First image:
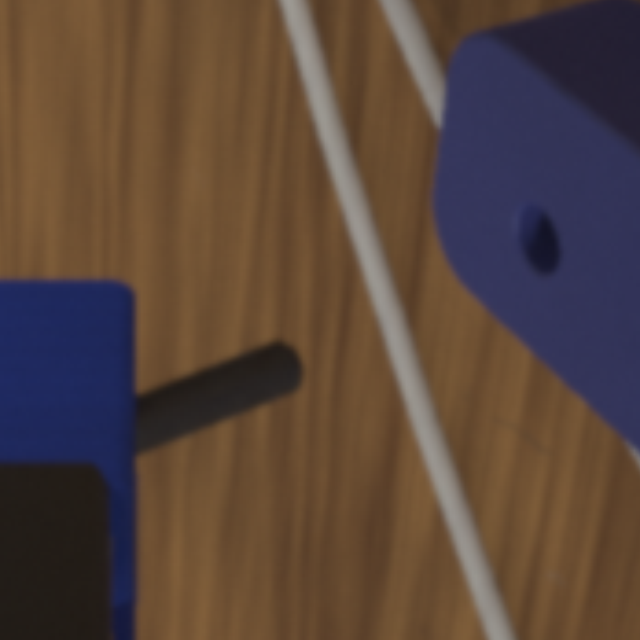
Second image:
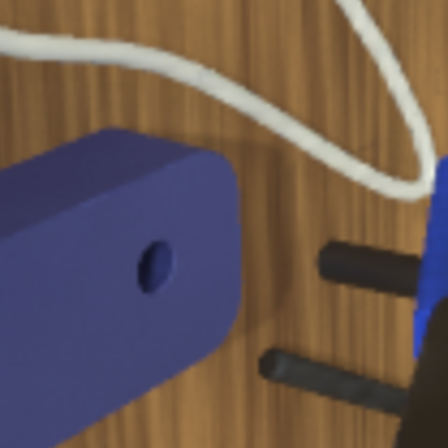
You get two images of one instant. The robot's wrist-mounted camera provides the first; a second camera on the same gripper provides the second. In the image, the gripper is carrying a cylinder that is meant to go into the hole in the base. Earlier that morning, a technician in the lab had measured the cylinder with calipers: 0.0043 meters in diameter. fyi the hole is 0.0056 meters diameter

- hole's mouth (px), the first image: [536, 240]
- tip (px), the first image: [294, 362]
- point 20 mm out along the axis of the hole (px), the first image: [320, 309]
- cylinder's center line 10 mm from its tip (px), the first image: [180, 407]
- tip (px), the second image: [325, 259]
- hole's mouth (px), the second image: [157, 267]
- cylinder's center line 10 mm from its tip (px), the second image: [407, 275]
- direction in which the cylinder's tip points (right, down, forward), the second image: [-0.87, -0.13, 0.47]
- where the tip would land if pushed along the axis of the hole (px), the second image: [162, 215]
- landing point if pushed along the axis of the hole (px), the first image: [519, 287]

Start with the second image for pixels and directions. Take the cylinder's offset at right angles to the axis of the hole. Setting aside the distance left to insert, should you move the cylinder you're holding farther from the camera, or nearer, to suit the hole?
Farther

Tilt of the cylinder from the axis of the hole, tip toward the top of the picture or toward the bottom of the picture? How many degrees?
down, 3 deg

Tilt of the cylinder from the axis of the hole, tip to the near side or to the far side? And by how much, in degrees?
far side, 2 deg

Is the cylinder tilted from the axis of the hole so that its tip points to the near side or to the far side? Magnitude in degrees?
far side, 2 deg
